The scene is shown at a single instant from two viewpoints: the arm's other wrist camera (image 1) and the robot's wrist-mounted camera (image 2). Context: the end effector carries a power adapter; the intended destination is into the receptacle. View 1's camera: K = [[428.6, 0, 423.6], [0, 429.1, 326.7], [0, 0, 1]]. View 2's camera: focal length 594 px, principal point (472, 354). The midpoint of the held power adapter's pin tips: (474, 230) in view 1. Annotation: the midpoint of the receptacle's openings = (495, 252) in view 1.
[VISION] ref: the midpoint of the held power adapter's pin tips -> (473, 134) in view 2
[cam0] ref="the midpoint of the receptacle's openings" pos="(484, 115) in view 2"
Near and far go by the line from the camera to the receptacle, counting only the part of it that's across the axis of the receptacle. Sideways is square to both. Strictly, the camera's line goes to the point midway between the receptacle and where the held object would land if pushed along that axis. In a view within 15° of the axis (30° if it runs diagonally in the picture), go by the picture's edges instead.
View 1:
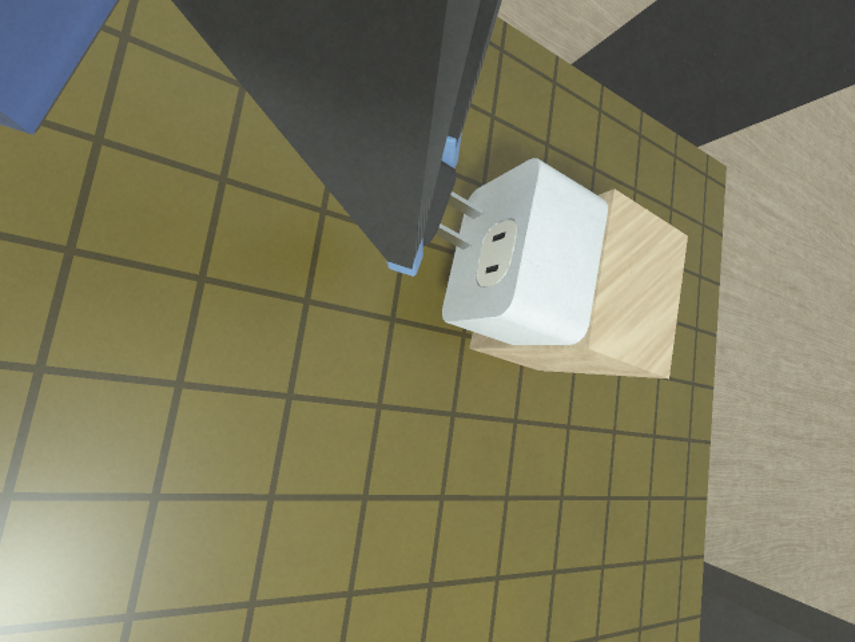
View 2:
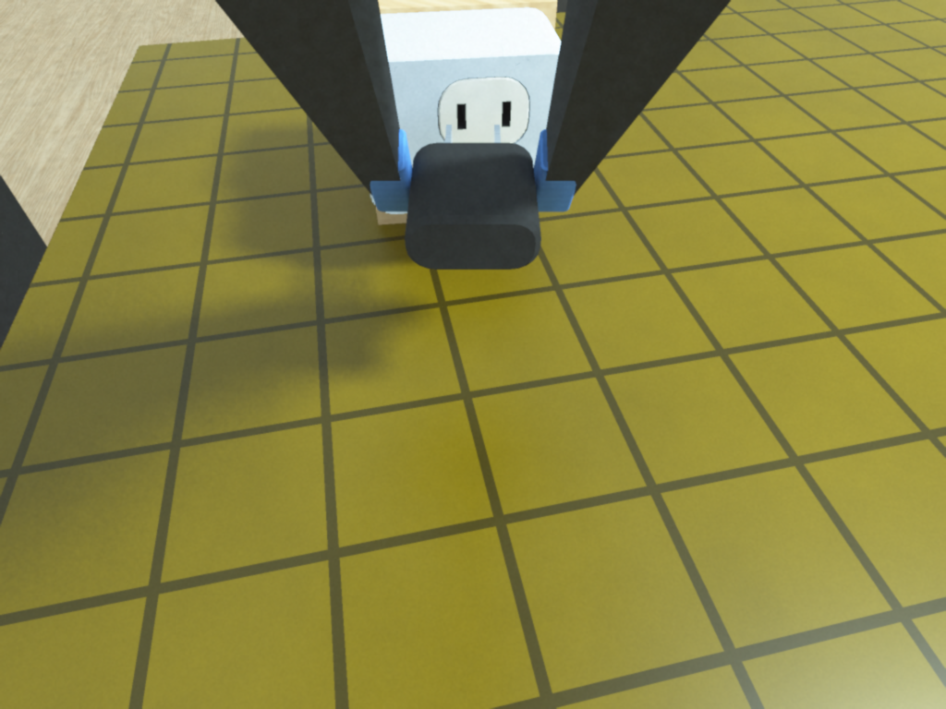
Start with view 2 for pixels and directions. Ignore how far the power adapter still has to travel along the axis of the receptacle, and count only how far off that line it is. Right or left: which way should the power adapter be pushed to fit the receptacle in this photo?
It should be pushed to the right.

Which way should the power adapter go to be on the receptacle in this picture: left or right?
right

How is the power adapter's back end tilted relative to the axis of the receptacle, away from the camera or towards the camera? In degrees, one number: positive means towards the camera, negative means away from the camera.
-2

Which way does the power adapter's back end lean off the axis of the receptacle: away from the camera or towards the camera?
Away

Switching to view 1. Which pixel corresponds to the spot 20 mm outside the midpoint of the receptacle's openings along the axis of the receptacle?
(450, 232)

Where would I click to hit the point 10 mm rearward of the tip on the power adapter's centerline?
(451, 217)

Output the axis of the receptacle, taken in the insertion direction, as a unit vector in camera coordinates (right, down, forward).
[0.85, 0.28, 0.44]

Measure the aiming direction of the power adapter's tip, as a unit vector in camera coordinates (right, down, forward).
[0.85, 0.38, 0.36]

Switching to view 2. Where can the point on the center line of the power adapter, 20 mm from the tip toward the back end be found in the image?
(473, 178)

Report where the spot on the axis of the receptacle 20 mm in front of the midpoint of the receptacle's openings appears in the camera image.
(493, 150)

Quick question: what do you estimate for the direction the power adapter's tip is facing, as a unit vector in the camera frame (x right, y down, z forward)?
[0.00, -0.78, 0.63]

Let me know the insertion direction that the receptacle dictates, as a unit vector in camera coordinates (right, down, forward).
[-0.12, -0.73, 0.68]

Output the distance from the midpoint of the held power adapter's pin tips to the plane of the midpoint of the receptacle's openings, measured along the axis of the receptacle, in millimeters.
10.8

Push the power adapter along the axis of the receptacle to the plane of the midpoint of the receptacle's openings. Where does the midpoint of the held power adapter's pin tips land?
(468, 116)

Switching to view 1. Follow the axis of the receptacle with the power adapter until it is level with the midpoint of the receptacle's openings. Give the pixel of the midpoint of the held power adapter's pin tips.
(497, 241)

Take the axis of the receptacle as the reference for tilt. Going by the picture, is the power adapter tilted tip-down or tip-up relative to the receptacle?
tip-down

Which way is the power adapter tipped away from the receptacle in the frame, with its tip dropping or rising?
dropping
